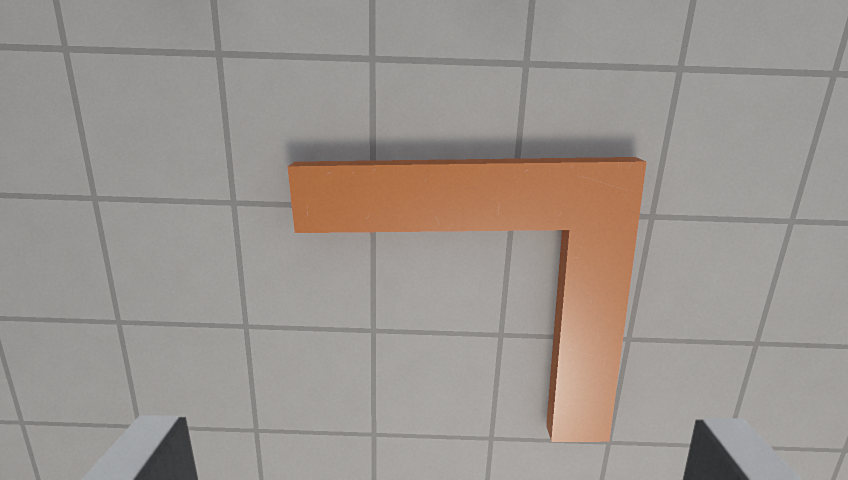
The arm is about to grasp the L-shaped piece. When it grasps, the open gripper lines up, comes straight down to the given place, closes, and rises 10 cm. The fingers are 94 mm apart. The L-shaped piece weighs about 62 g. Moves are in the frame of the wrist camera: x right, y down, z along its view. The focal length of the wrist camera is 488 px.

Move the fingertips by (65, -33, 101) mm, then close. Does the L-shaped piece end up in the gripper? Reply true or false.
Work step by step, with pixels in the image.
Open fingertips: (476, 262) and (713, 262)
Their height above the table: 14 mm
Way in: clear.
Between the pads: nothing. They close 4 mm short of it.
Answer: false

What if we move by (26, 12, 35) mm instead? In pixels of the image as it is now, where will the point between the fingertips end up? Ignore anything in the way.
(532, 445)

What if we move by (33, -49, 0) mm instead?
(610, 203)
